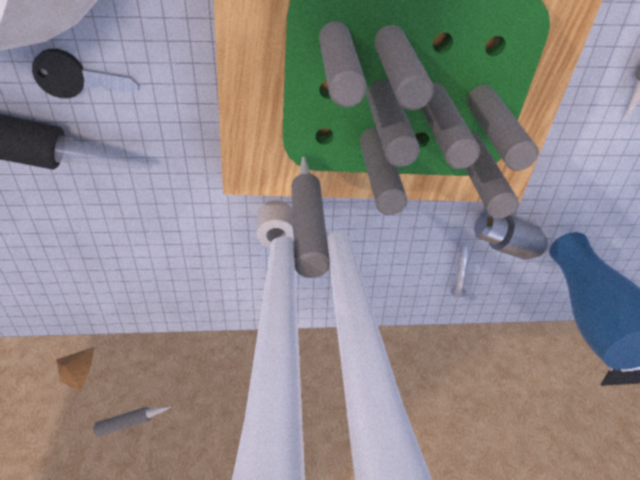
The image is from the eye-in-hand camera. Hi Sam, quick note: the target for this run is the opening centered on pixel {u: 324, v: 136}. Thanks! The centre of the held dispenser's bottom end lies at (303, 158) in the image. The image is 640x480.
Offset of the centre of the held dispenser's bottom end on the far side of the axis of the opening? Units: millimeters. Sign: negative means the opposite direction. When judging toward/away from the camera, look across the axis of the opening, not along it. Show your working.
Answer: Tip at (303, 158), opening at (324, 136)
Gap along the axis ≈ 6.3 mm
Pushed straight in, it lands at (303, 149)
Its miss has a component of 11.0 px further from the camera
Scale that way ≈ 2.19 px/mm
Offset = 11.0 / 2.19 = 5.0 mm
Answer: 5.0

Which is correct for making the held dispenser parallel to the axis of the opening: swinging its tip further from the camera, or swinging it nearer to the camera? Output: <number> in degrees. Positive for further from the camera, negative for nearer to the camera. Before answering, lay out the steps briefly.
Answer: If it were straight, the held dispenser would be seen about 31° from end-on
It's seen about 31° from end-on
Its rear end leans 31 - 31 = 0°
Answer: 0
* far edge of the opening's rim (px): (325, 144)
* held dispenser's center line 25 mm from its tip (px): (306, 194)
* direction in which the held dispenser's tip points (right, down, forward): [-0.07, -0.65, 0.76]
